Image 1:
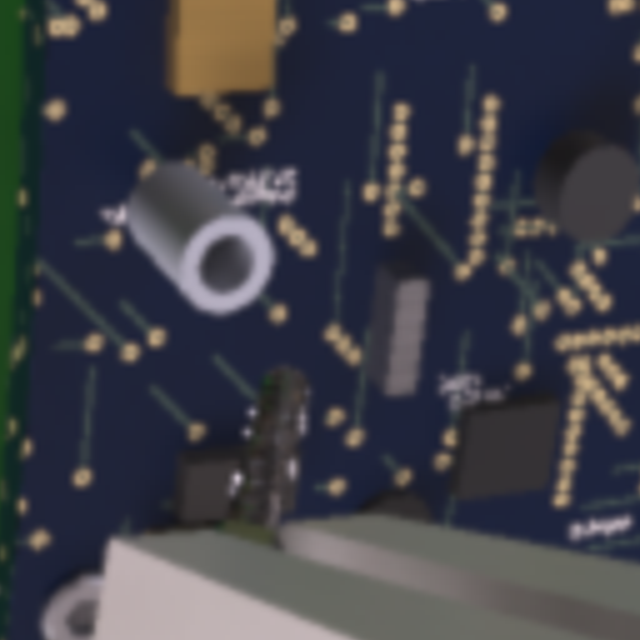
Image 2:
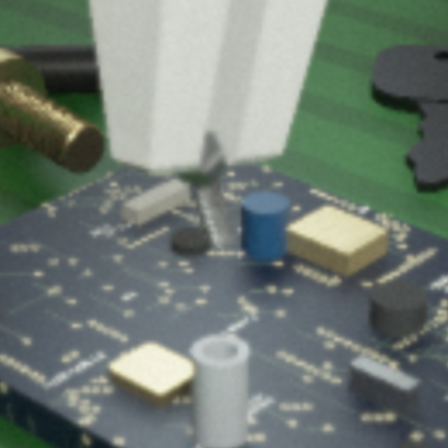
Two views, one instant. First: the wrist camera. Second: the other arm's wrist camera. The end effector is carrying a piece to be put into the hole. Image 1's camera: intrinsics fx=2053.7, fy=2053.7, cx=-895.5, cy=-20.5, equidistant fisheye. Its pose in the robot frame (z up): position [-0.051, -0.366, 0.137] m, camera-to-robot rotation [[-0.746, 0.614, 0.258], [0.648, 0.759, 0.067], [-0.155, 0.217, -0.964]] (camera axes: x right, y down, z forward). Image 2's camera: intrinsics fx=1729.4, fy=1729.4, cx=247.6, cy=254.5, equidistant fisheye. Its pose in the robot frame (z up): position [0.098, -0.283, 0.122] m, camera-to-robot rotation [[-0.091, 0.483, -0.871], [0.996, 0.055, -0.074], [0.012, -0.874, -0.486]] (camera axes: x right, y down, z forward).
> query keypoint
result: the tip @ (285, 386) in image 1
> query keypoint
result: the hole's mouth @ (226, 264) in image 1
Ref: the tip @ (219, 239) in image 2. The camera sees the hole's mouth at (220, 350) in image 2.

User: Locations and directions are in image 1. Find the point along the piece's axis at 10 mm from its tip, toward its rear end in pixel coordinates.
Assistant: (258, 500)
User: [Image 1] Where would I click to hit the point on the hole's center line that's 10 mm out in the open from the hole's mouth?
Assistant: (284, 323)
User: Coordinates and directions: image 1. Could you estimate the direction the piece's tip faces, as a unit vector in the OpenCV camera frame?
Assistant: [0.57, -0.45, 0.69]
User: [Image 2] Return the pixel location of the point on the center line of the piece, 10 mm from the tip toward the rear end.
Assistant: (207, 189)
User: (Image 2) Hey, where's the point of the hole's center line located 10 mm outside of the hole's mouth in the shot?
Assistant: (220, 272)
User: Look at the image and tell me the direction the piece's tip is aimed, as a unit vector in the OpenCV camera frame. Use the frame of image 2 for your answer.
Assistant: [0.11, 0.49, 0.86]
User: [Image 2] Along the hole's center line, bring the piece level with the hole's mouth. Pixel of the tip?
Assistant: (219, 362)
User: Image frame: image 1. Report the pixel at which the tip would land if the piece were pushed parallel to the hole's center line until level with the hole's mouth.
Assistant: (198, 289)
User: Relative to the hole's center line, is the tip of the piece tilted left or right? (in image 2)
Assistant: Right
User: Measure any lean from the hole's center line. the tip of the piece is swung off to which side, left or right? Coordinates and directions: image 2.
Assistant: right
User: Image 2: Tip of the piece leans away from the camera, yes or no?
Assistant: Yes
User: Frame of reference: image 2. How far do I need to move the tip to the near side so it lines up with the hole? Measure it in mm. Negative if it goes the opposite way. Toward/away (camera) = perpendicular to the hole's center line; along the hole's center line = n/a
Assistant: -2.4
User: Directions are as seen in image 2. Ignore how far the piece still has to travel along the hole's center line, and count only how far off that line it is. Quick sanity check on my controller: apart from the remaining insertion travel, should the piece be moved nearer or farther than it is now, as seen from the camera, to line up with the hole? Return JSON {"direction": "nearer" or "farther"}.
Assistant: {"direction": "farther"}
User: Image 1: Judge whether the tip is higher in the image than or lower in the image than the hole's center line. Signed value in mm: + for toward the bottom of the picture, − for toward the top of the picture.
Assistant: +1.7
